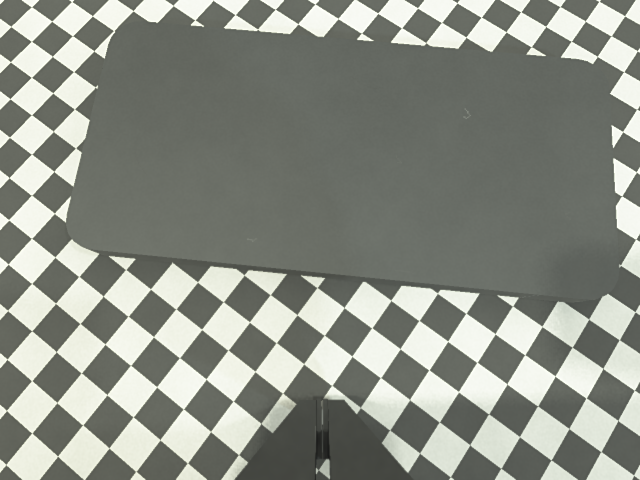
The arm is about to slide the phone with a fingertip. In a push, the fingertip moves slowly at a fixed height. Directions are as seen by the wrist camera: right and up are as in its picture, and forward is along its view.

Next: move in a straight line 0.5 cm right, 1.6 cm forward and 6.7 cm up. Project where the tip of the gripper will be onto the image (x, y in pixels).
[340, 167]

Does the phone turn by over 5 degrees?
No.
